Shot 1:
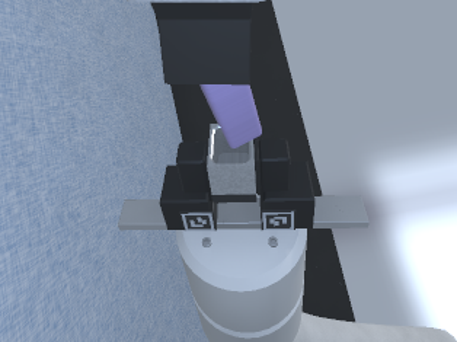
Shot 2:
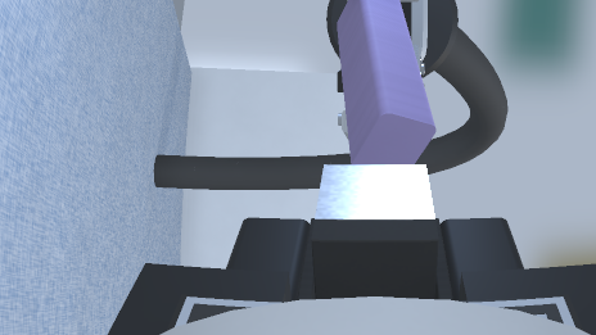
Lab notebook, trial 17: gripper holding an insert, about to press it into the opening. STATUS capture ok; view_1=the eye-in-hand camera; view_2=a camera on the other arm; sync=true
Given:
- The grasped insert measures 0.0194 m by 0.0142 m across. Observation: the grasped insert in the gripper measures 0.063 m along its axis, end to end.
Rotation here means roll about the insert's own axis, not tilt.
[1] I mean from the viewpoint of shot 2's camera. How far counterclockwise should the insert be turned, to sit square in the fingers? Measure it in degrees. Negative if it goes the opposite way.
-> 21
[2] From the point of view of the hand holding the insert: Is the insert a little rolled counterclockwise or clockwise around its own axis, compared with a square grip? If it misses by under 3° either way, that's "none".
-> counterclockwise
